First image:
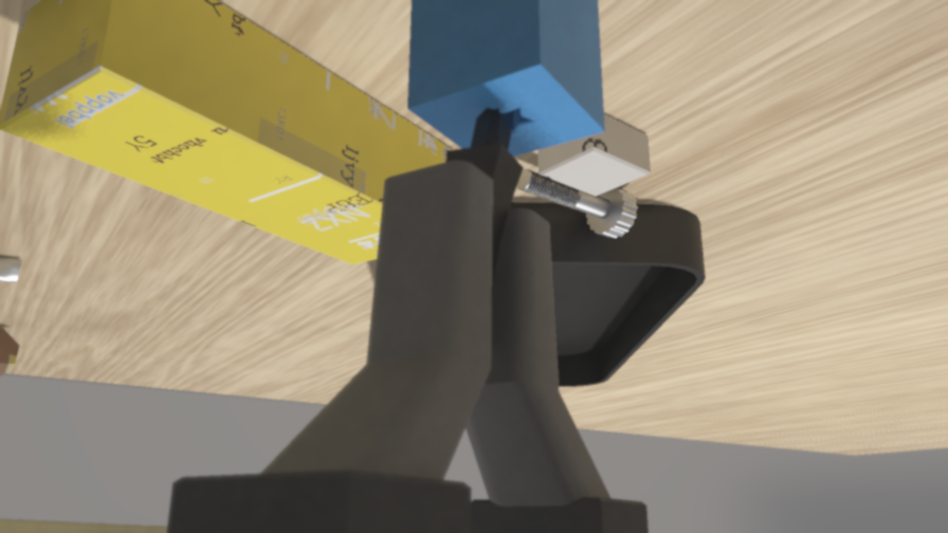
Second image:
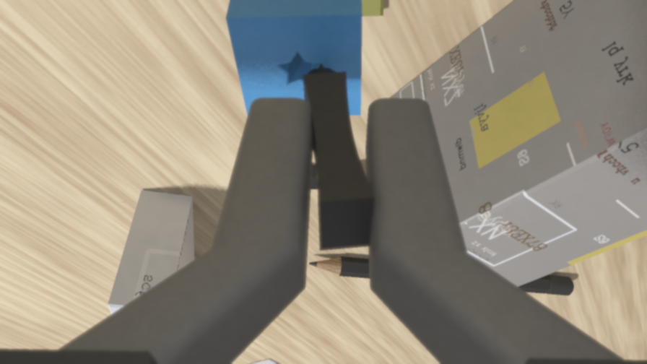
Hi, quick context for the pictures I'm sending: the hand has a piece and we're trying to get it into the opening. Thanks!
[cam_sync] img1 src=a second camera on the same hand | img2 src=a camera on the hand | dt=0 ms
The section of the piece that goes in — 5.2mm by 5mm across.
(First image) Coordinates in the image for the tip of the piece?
(494, 112)
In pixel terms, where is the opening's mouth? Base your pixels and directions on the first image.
(508, 120)
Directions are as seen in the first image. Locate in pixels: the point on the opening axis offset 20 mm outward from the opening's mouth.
(510, 258)
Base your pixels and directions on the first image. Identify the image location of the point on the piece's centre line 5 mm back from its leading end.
(488, 144)
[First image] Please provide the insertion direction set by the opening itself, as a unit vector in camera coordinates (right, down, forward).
[0.01, -0.95, 0.32]
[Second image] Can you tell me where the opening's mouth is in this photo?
(299, 70)
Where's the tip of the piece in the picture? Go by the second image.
(320, 71)
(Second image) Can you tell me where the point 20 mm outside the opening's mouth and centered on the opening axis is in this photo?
(291, 168)
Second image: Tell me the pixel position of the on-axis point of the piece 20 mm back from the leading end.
(334, 154)
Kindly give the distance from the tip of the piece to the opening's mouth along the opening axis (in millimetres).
0.4
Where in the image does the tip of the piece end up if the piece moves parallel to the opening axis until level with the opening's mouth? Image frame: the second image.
(320, 69)
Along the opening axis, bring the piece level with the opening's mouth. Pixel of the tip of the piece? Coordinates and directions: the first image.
(494, 110)
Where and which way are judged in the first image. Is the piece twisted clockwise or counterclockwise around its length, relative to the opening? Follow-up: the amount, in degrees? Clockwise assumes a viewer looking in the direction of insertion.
2 degrees clockwise
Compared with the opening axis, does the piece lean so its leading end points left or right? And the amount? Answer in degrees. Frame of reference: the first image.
10 degrees right
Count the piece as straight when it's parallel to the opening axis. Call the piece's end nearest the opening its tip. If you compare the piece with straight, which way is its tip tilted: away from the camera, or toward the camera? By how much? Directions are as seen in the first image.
Away from the camera, 2 degrees
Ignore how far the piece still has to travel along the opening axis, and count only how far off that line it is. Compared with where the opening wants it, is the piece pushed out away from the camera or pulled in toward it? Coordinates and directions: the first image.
Pulled in
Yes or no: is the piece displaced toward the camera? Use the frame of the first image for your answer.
Yes
